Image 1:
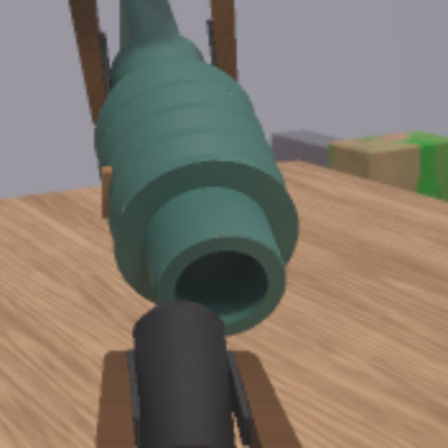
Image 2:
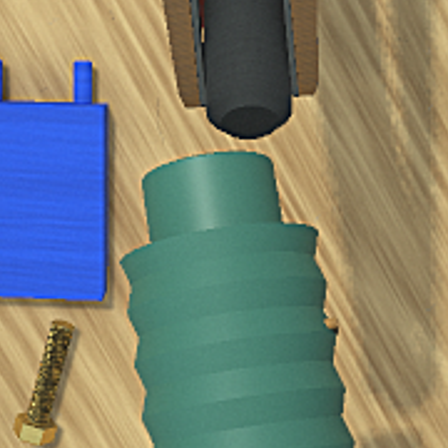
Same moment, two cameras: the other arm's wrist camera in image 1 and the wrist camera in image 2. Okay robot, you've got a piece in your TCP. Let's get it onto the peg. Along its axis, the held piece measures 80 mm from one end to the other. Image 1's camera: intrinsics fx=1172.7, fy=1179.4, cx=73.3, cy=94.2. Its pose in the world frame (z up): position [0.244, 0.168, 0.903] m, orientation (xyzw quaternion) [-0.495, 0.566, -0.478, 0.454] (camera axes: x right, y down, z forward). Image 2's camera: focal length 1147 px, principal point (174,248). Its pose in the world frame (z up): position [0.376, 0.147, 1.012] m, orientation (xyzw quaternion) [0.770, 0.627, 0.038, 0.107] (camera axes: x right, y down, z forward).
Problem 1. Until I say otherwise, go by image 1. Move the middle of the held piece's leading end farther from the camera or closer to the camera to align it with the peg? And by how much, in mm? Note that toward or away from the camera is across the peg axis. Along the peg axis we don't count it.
3 mm closer
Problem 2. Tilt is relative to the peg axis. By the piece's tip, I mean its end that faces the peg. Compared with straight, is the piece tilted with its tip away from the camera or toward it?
It's tilted with its tip toward the camera.
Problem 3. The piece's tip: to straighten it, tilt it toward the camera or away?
Away, by 18°.
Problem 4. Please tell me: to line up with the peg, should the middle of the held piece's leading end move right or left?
Left
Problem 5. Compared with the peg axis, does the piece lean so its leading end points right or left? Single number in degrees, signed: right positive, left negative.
7
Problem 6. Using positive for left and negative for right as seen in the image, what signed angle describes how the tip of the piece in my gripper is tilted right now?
-7°
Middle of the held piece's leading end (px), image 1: (221,288)
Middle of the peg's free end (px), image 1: (177,316)
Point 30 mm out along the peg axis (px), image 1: (166,139)
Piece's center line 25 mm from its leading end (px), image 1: (190,184)
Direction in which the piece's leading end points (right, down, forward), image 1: [0.09, 0.50, -0.86]
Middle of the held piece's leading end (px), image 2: (206,171)
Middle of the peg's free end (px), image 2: (249,123)
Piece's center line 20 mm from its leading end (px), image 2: (229,313)
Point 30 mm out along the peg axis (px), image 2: (259,319)
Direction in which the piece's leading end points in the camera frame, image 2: [-0.14, -0.97, 0.20]
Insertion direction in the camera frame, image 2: [-0.01, -0.87, 0.49]
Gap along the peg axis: 6 mm
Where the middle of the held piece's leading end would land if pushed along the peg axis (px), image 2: (205,137)
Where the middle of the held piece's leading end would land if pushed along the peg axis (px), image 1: (224,325)
